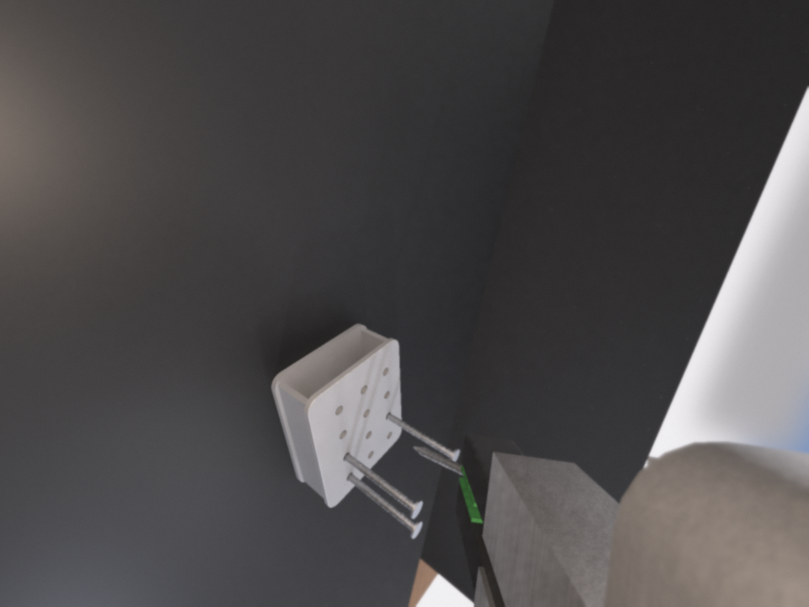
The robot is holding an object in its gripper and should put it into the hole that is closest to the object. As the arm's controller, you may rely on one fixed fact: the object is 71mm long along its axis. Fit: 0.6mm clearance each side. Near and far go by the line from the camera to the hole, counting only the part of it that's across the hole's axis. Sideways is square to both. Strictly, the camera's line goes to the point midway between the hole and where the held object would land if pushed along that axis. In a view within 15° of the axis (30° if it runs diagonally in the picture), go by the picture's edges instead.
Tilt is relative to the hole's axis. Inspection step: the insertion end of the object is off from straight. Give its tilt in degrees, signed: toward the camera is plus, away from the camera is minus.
-13.6°
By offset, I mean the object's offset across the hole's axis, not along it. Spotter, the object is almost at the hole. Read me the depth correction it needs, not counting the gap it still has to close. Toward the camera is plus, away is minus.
-2.5 mm
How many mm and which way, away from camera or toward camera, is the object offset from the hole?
2.5 mm toward the camera.
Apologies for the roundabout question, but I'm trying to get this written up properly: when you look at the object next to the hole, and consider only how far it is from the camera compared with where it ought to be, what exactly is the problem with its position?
It's too close to the camera
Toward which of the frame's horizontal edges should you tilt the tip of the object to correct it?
Toward the top edge
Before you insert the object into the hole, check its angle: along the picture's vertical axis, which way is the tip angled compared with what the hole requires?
Down
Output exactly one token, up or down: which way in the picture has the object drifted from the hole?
down
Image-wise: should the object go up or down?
Up
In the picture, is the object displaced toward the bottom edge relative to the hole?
Yes
